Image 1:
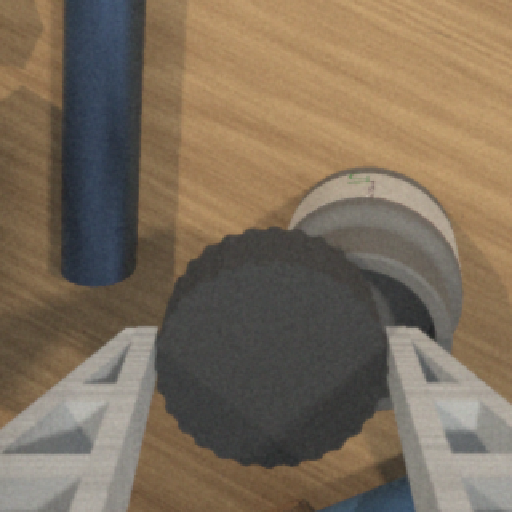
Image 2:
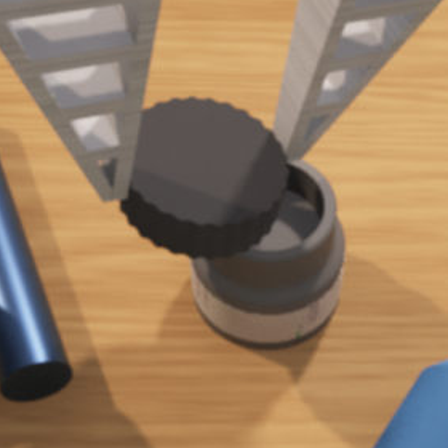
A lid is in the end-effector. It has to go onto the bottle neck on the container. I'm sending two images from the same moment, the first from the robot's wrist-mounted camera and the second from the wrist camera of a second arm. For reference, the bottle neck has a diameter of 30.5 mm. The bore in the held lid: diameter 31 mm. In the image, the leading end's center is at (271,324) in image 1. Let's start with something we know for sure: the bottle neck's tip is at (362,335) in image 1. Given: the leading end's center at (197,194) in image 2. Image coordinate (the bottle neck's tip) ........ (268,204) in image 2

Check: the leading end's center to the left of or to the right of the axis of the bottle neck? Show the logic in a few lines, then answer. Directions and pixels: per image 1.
Leading end at (271,324), bottle neck at (362,335)
Gap along the axis ≈ 6.0 mm
Pushed straight on, it lands at (278,304)
Its miss has a component of 88.9 px to the left
Scale that way ≈ 5.8 px/mm
Offset = 88.9 / 5.8 = 15.3 mm
Answer: Left
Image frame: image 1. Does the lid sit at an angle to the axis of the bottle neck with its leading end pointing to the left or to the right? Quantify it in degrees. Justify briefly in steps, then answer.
Leading end at (271,324)
10 mm back along its center line: (271,363)
If it were straight, that would be at (259,362)
The difference has a component of 12.0 px to the right
At about 6.57 px/mm, that's 12.0 / 6.57 = 1.8 mm
Its rear end leans asin(1.8 / 10) = 10° that way, so its leading end points to the left
Answer: 10 degrees left
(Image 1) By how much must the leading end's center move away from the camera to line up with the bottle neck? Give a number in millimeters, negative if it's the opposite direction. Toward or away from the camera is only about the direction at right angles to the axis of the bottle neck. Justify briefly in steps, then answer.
Image 1: leading end at (271,324), bottle neck at (362,335)
Image 2: leading end at (197,194), bottle neck at (268,204)
Let g be the gap along the axis, d the offset away from image 1's camera, and s the offset to the right in image 1
s ≈ -15.3 mm
In image 1 it looks 0.4 mm out along the axis: 0.56 g + 0.82 d + 0.09 s = 0.4
In image 2 it looks 1.6 mm out along the axis: 0.61 g - 0.76 d + 0.23 s = 1.6
Solving: g = 6.0 mm, d = -1.9 mm
Answer: 1.9
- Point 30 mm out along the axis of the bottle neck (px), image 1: (349,473)
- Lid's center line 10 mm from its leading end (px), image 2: (204,162)
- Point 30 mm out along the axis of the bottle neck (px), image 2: (270,110)
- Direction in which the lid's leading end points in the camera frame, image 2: [-0.21, 0.52, 0.83]
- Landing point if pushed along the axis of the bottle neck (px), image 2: (199,211)
